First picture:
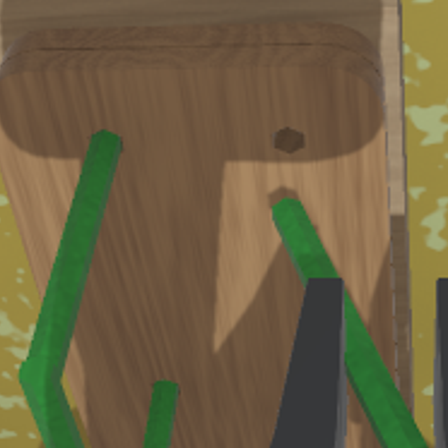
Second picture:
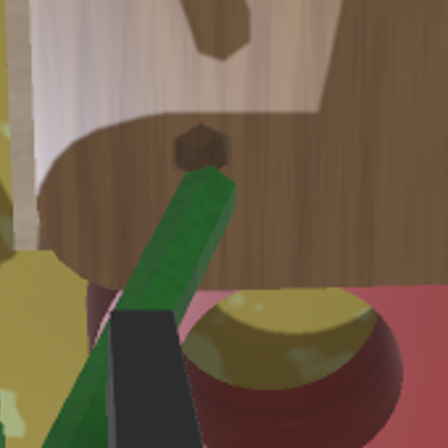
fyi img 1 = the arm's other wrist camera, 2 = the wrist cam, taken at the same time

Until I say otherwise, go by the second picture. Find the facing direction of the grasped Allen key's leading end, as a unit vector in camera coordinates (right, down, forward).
[0.35, -0.40, 0.85]

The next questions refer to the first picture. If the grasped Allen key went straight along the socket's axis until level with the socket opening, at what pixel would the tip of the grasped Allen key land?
(290, 158)

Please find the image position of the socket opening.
(288, 142)

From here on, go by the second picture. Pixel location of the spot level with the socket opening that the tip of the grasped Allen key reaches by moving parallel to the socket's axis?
(200, 120)

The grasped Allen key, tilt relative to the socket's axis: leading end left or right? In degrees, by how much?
Right, 21°

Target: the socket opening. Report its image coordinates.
(201, 153)

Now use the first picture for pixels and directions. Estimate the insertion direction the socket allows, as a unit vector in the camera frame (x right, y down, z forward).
[0.00, -0.55, 0.84]

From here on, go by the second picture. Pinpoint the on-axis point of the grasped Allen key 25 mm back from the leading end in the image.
(105, 400)

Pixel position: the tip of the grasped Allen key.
(211, 189)

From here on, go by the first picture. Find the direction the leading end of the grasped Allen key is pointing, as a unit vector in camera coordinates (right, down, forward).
[-0.35, -0.45, 0.82]

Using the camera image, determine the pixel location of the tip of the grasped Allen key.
(285, 209)

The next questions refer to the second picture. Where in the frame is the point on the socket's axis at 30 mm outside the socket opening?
(237, 377)

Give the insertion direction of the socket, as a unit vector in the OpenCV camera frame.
[0.00, -0.35, 0.94]

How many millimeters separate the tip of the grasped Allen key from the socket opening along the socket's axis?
11 mm

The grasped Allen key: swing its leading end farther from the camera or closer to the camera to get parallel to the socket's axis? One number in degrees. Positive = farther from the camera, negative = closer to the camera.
1

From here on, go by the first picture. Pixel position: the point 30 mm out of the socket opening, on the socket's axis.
(271, 301)

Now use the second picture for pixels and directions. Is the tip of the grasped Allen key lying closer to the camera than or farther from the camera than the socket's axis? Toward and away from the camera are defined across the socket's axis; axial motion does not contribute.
Closer
